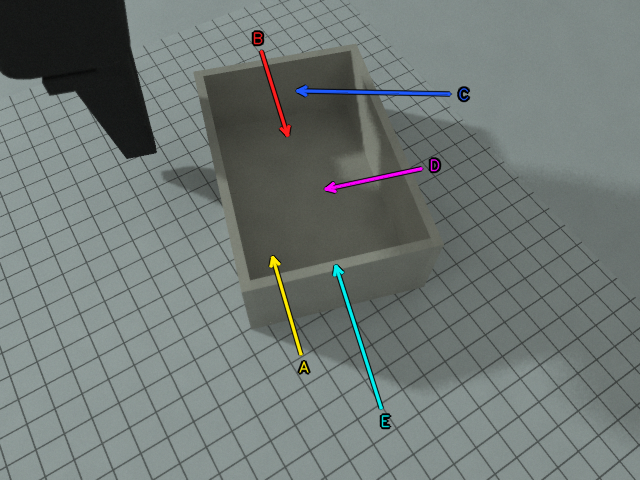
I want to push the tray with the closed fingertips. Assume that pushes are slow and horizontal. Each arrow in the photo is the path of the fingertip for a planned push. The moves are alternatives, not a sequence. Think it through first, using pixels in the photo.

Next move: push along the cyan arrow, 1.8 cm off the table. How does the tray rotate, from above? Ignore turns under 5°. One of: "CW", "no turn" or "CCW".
Center of mass: [307, 184]
Path: [381, 408] to [336, 266]
Looking along the push, its line passes 0.1 cm right of the center of mass.
That leaves almost no lever to turn it.
Answer: no turn

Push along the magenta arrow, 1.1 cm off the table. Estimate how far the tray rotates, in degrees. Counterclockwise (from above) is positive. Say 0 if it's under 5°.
Center of mass: [307, 184]
Path: [421, 168] to [326, 188]
Looking along the push, its line passes 0.2 cm left of the center of mass.
That leaves almost no lever to turn it.
Answer: 0

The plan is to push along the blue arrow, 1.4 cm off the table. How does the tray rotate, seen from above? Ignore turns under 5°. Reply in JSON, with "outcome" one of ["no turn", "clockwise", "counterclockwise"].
Center of mass: [307, 184]
Path: [449, 94] to [297, 90]
Looking along the push, its line passes 6.0 cm right of the center of mass.
Pushing on the right turns it counterclockwise.
Answer: {"outcome": "counterclockwise"}
